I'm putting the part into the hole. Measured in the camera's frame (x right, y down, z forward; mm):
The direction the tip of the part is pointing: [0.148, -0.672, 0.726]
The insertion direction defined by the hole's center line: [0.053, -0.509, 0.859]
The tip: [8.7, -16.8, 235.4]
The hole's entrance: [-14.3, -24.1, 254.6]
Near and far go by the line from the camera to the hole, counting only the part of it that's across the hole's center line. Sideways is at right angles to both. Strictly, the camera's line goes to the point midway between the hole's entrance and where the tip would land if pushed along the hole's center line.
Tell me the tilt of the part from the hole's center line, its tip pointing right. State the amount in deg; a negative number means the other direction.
4

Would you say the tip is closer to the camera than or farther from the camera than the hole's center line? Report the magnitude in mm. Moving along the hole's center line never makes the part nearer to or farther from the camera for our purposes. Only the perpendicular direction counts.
Closer, 7 mm

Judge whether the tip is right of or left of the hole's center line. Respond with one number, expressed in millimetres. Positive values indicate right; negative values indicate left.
23

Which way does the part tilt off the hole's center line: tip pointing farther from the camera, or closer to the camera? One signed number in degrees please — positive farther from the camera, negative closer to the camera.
-13
